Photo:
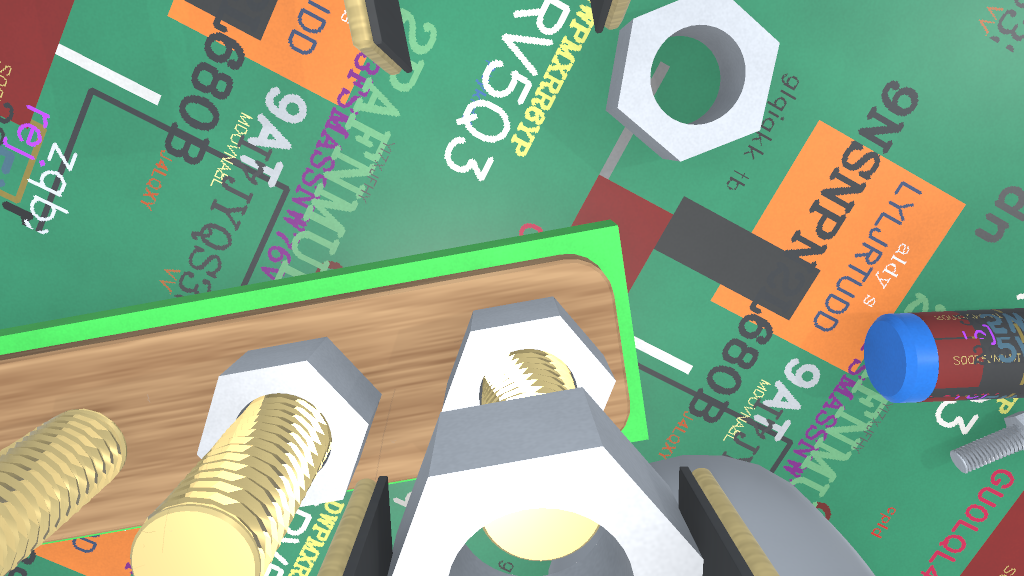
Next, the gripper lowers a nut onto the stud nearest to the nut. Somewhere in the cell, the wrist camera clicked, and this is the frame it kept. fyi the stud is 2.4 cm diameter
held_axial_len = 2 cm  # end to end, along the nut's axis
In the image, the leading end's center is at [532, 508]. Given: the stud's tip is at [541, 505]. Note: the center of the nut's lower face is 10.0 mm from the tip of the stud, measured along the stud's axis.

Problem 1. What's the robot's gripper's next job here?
Shift the nut 2 mm to the right and 6 mm further from the camera. Then slide it straight on.

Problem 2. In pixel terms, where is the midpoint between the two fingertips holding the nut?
[535, 541]

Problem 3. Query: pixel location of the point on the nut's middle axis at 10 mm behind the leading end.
[536, 546]

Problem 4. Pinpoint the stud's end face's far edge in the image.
[547, 559]

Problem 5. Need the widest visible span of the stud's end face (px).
122

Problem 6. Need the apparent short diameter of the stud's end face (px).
110

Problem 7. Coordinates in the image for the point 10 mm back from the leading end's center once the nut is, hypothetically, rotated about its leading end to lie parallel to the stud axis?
[535, 545]
